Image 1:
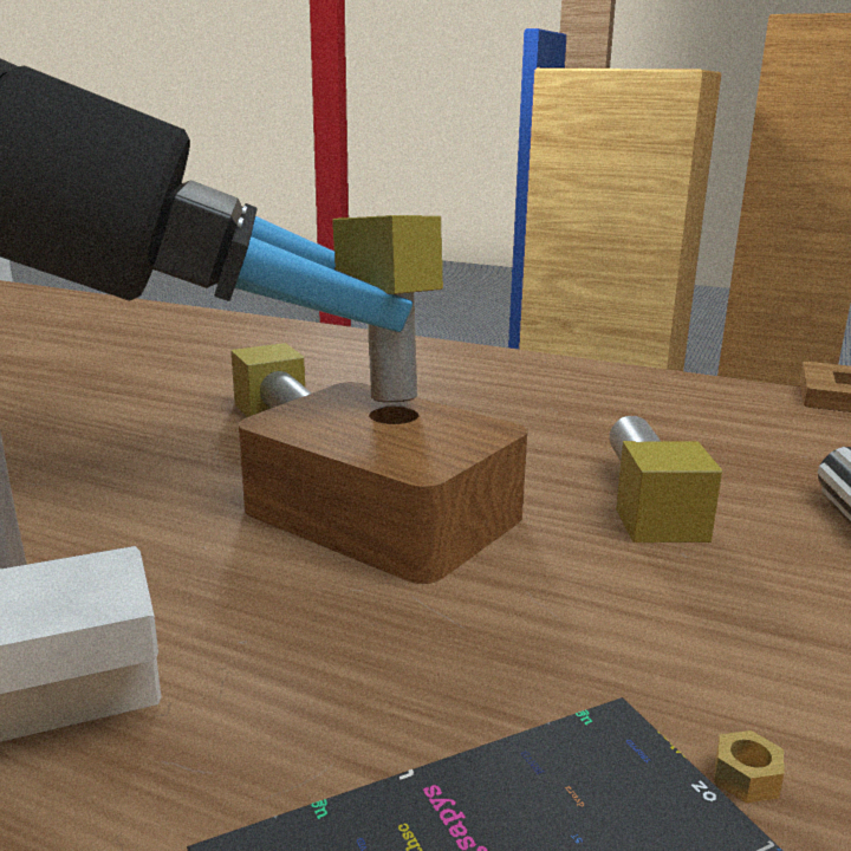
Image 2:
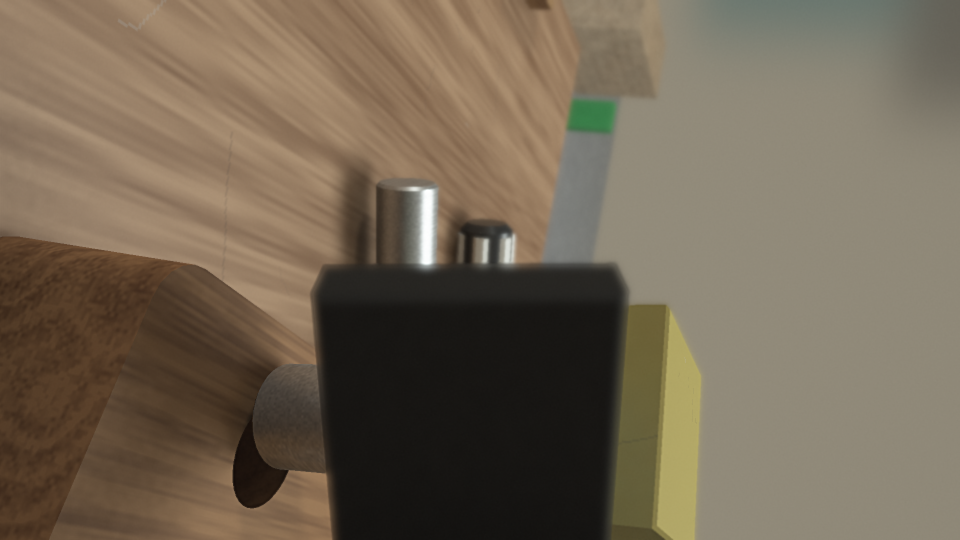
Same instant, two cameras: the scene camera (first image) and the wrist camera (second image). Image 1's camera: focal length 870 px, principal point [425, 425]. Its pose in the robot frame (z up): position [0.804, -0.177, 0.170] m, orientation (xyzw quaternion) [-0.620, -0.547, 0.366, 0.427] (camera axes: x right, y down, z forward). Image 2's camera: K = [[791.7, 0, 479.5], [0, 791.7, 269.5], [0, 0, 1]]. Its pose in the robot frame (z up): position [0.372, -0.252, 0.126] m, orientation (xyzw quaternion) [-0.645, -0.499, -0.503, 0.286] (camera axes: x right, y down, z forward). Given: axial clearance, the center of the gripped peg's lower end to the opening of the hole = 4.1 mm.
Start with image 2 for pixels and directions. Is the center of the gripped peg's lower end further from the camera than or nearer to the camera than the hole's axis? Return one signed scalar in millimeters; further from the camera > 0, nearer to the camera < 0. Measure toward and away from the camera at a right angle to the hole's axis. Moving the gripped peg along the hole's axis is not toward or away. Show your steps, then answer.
Image 2: tip at [283, 415], hole at [266, 454]
Image 1: tip at [394, 398], hole at [393, 415]
Let g be the gap along the axis, d the offset away from image 2's camera, and s the offset downward in image 2
s ≈ -7.8 mm
In image 2 it looks 0.9 mm out along the axis: 0.85 g + 0.52 d + 0.01 s = 0.9
In image 1 it looks 0.2 mm across the axis (right is positive): 0.84 d - 0.54 s = 0.2
Solving: g = 4.1 mm, d = -4.8 mm
=> -4.8

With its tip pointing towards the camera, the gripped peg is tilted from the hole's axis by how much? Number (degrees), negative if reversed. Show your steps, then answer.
If it were straight, the gripped peg would be seen about 59° from end-on
It's seen about 52° from end-on
Its back end leans 59 - 52 = 7° nearer to the camera, so its tip points further from the camera
=> -7

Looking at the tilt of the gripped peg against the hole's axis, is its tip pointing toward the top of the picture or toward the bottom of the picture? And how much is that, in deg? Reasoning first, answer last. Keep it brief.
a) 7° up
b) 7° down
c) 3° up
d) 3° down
Tip at [283, 415]
50 mm back along its center line: [525, 430]
If it were straight, that would be at [530, 471]
The difference has a component of 37.6 px toward the top of the picture
At about 6.0 px/mm, that's 37.6 / 6.0 = 6.3 mm
Its back end leans asin(6.3 / 50) = 7° that way, so its tip points toward the bottom of the picture
=> b
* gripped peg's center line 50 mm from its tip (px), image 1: [389, 280]
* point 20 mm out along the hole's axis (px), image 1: [393, 370]
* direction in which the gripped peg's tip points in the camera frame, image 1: [0.03, 0.98, 0.20]
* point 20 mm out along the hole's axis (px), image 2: [355, 476]
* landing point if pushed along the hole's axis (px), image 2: [265, 411]
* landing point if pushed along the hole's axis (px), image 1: [394, 407]
